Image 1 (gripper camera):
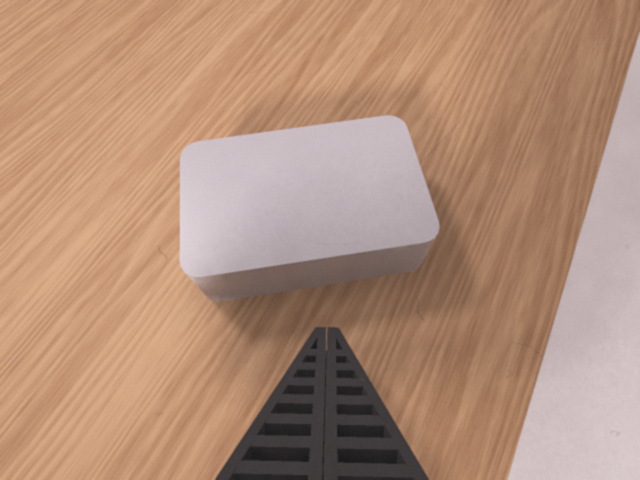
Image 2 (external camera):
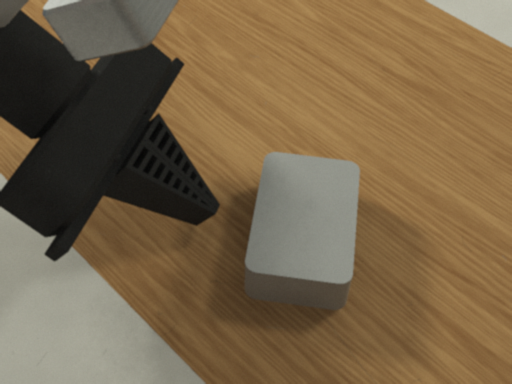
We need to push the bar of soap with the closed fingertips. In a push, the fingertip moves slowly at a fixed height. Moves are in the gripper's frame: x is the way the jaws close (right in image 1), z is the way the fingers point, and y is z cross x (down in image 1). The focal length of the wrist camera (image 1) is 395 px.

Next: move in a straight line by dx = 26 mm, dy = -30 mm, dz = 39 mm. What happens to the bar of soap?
It slides, and turns counterclockwise by about 30° (seen from above).

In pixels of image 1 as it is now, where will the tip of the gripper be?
(406, 205)

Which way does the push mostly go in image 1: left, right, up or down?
up
